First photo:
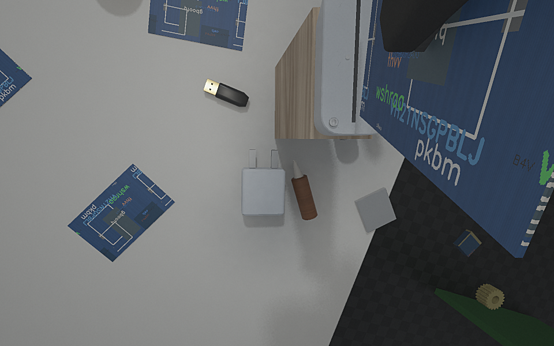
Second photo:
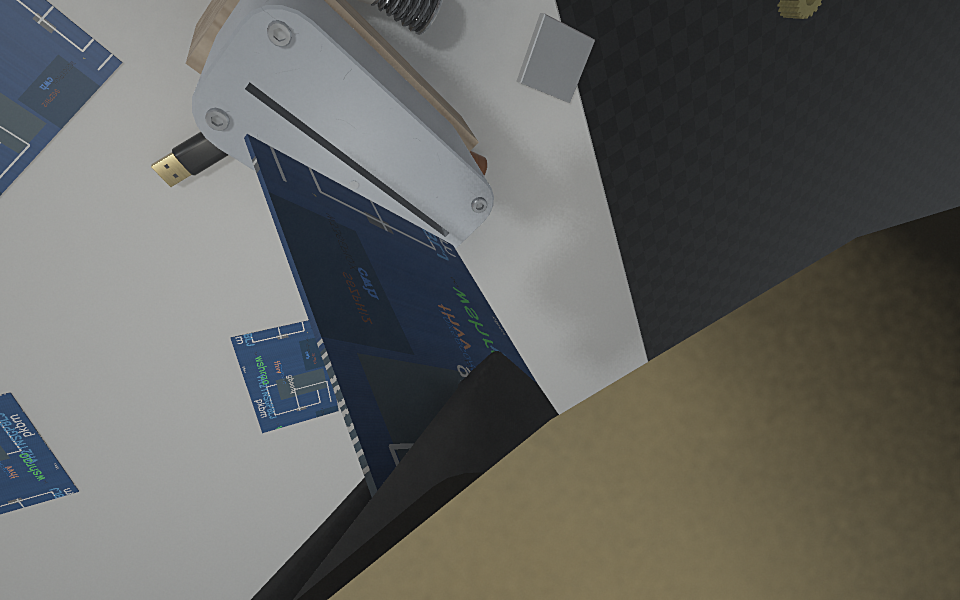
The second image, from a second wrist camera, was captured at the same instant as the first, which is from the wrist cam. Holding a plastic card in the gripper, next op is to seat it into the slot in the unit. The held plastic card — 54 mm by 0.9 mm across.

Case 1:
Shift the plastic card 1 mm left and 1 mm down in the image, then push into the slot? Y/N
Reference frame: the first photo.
No. Swing the plastic card's back end 16° up in the image, pivoting on its tip. Then make that move, and push it straight in.
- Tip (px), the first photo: (368, 42)
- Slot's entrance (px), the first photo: (356, 56)
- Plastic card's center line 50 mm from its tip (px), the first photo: (432, 33)
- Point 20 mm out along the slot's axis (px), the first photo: (370, 40)
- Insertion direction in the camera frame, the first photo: [0.05, -0.14, 0.99]
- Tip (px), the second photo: (372, 203)
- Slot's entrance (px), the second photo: (364, 172)
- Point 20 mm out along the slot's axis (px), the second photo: (375, 220)
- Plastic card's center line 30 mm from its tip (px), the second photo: (432, 317)
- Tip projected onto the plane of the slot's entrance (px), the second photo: (363, 167)
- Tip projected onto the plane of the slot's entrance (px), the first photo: (358, 54)
